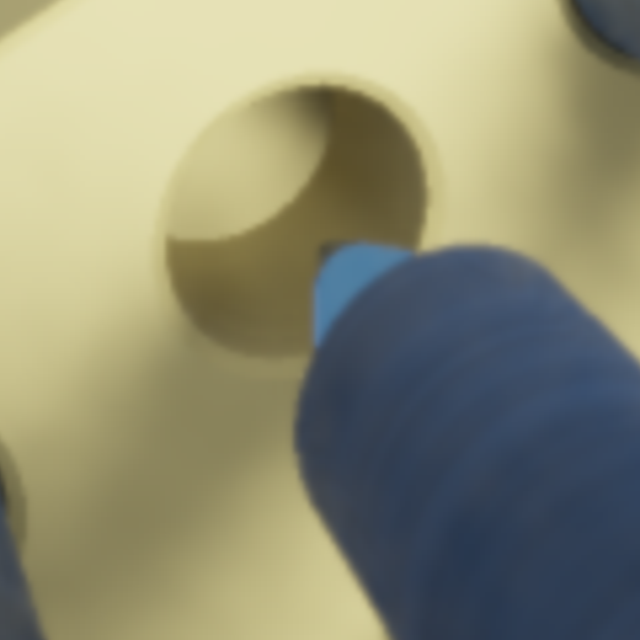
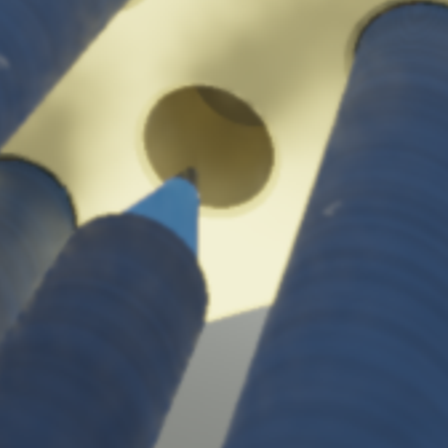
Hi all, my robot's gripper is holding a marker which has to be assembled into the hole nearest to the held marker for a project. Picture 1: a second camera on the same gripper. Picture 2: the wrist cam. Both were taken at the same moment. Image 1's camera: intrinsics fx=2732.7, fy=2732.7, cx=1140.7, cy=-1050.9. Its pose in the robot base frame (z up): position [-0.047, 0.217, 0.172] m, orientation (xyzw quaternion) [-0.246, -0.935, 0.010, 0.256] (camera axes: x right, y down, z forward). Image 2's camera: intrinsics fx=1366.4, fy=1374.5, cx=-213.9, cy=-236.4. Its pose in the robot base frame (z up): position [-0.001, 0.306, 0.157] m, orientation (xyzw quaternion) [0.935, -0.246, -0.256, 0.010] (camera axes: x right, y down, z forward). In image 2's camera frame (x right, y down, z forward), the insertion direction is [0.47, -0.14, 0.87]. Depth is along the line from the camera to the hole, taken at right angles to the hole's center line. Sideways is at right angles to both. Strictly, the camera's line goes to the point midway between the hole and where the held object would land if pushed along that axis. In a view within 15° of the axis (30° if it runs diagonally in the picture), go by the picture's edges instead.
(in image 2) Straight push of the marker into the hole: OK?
Yes. It's lined up and straight, so guide it straight in.
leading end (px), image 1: (330, 253)
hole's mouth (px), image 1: (302, 223)
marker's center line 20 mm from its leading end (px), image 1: (432, 384)
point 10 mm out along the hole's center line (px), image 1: (347, 279)
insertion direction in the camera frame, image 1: [-0.47, 0.14, 0.87]
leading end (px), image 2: (192, 173)
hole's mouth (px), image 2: (205, 149)
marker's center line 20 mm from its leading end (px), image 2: (140, 270)
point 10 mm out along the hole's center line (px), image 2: (183, 191)
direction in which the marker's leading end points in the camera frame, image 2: [0.47, -0.14, 0.87]
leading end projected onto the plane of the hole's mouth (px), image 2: (204, 150)
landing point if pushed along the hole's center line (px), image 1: (305, 222)
